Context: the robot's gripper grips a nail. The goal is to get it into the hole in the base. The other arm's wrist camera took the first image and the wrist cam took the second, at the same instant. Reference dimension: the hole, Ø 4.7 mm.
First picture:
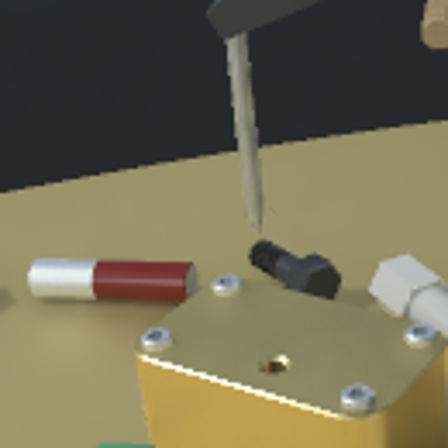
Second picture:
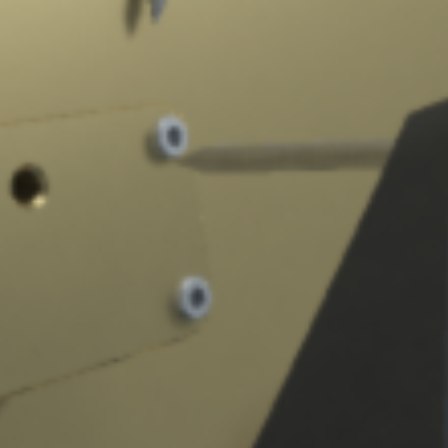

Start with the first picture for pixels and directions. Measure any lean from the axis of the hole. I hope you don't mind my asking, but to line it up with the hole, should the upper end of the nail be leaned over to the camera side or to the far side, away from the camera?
Camera side

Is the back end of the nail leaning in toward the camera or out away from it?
away
